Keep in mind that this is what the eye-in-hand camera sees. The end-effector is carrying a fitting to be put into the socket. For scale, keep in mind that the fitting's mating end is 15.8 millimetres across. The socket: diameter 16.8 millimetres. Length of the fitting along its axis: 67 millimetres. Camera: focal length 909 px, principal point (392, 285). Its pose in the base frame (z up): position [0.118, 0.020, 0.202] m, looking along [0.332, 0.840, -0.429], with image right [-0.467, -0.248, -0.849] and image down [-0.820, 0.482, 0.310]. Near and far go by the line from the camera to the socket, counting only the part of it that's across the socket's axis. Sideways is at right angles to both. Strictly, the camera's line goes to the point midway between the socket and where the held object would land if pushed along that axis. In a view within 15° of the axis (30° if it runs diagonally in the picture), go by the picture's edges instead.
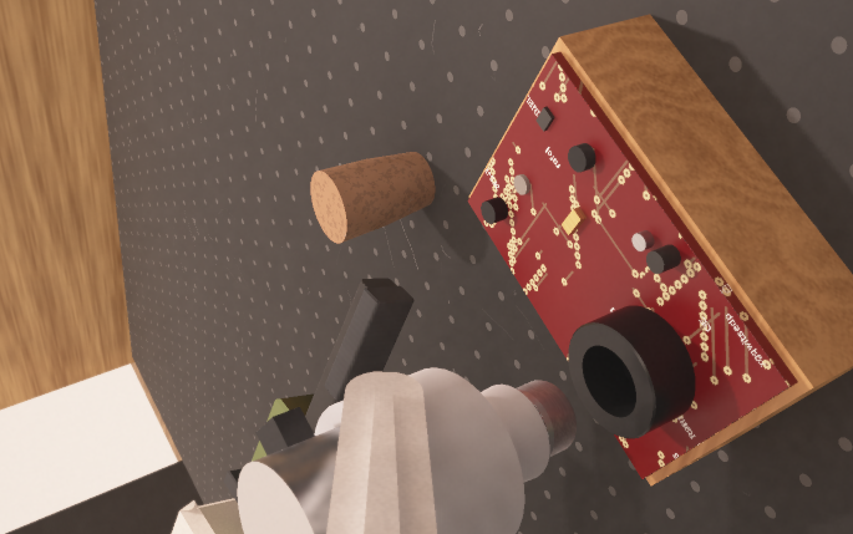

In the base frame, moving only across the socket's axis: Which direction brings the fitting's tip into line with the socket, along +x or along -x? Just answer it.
+x
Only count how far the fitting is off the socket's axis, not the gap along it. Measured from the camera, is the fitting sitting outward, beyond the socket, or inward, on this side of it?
Outward
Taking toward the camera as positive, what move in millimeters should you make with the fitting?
2 mm
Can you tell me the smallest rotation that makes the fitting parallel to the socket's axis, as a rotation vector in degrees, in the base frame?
[-9, 1, 0]
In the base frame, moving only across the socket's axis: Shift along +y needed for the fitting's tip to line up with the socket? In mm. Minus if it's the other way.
-2
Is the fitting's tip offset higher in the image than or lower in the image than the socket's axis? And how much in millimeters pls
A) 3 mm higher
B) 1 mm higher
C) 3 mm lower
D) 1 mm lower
D
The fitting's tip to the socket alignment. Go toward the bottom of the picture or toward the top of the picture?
up
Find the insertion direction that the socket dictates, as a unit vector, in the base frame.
[0.00, 0.00, -1.00]
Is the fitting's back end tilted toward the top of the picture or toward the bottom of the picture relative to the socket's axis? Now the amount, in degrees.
0°
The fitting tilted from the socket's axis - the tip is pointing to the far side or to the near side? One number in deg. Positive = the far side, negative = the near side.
9
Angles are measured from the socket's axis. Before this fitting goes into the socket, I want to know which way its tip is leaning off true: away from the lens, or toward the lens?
Away from the lens
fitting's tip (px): (549, 414)
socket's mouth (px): (608, 381)
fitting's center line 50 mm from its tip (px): (360, 503)
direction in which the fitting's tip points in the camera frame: [0.79, -0.24, 0.56]
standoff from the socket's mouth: 16 mm
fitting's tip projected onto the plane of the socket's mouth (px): (605, 387)
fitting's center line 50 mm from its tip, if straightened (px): (345, 512)
